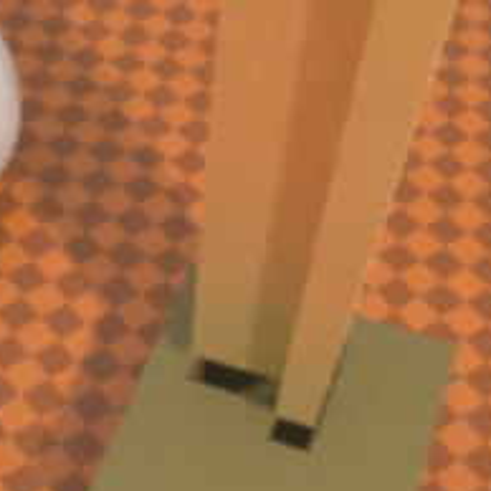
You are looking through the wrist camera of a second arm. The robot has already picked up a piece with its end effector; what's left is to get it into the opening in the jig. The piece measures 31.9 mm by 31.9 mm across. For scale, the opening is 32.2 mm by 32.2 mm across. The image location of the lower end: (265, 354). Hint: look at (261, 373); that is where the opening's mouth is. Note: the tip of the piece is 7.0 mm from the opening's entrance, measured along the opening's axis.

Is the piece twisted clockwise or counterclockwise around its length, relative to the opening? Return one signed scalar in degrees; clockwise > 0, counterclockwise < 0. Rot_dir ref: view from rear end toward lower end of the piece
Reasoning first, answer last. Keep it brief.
Across its lower end, its midline runs from (205, 335) to (327, 373)
Matched to the opening, that would run from (205, 335) to (327, 373)
So it's rolled about 0°
So: 0
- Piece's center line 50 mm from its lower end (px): (303, 171)
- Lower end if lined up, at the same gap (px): (265, 354)
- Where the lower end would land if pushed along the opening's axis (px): (262, 373)
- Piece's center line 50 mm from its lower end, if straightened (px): (303, 171)
